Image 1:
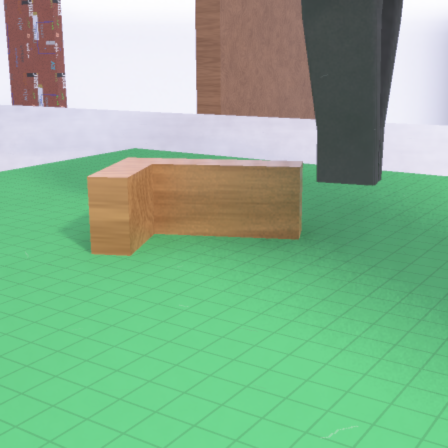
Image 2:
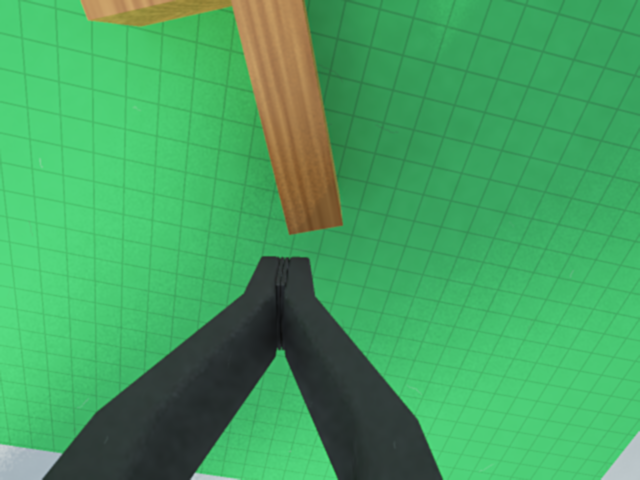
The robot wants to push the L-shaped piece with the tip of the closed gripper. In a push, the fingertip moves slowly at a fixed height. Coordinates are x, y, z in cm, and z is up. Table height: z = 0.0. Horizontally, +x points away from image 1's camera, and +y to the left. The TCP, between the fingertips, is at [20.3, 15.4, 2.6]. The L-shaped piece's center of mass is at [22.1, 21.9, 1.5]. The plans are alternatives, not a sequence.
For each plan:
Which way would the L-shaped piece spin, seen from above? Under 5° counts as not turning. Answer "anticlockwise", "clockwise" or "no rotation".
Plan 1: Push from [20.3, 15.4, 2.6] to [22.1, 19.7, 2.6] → anticlockwise
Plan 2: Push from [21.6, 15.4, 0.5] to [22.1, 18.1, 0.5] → no rotation
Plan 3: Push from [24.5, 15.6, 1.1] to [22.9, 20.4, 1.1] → clockwise
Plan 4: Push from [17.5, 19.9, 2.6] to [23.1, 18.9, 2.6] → anticlockwise
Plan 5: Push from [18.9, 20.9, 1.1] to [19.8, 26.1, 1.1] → clockwise
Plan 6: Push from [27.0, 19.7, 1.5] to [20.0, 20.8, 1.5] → clockwise
